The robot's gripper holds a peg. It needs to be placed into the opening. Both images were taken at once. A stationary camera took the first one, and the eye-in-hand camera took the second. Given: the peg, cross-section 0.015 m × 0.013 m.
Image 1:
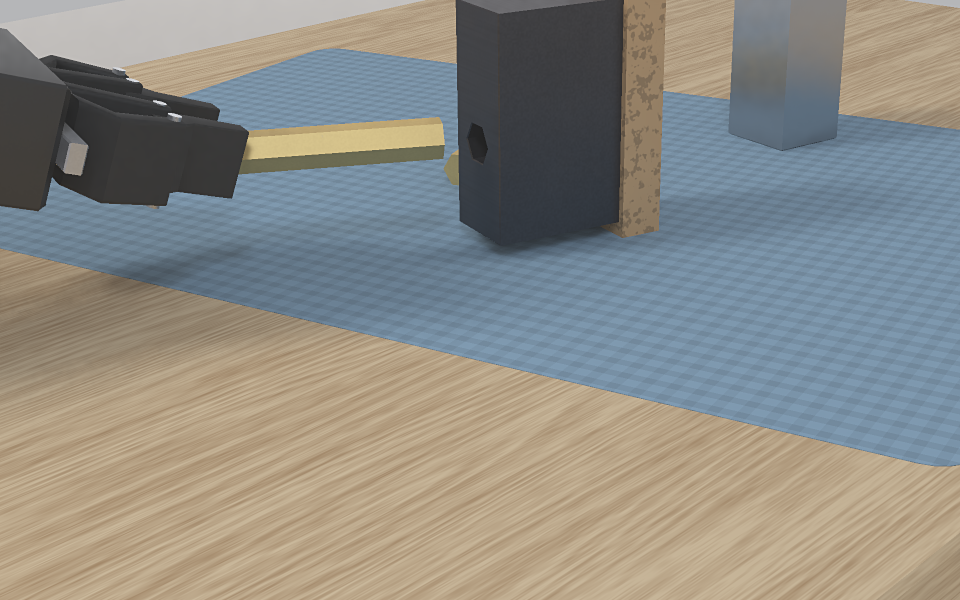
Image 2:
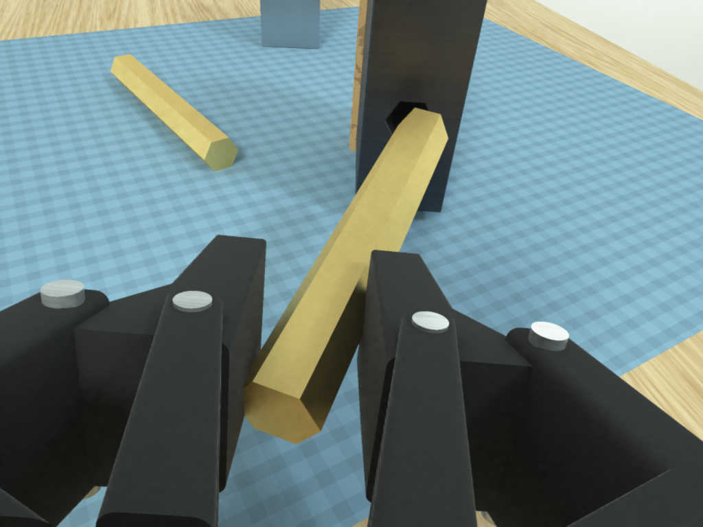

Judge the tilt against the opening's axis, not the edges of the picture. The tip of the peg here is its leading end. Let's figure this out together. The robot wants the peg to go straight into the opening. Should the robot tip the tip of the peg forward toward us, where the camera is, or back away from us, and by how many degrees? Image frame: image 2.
Forward toward us, 5 degrees.
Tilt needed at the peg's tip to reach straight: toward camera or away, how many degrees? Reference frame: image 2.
Toward, 5°
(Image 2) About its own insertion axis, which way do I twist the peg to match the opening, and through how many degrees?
Counterclockwise, through 3 degrees.
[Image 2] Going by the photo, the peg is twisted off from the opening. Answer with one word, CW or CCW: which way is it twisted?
CW
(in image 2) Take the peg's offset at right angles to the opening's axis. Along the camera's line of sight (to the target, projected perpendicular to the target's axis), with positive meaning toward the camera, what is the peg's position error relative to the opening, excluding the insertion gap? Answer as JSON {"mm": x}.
{"mm": 4}
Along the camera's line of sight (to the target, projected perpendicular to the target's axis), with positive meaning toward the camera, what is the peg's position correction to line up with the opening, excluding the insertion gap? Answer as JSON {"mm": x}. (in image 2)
{"mm": -4}
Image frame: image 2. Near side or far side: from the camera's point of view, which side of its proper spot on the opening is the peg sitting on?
Near side
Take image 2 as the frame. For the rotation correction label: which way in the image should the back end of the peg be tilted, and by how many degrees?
Right, 17°
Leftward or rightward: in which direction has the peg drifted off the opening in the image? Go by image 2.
Rightward
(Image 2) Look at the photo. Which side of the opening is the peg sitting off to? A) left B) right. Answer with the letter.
B
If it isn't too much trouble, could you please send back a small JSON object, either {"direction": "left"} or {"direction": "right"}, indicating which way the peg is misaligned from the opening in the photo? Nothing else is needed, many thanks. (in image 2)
{"direction": "right"}
